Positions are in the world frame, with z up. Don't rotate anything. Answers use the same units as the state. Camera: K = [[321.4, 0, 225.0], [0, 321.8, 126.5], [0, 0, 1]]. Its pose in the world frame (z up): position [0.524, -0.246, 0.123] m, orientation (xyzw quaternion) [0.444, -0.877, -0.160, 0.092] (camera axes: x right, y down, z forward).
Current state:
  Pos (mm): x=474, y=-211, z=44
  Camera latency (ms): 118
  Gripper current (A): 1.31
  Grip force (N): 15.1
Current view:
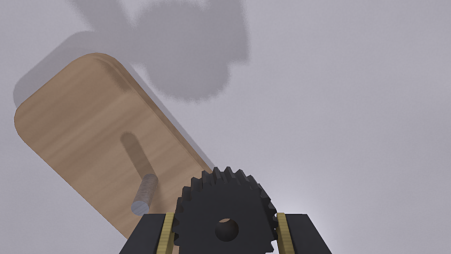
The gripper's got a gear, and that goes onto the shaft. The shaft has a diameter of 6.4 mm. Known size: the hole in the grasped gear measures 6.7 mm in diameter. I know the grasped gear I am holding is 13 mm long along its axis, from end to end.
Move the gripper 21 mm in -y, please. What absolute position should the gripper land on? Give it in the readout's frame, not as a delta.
x=474, y=-232, z=44
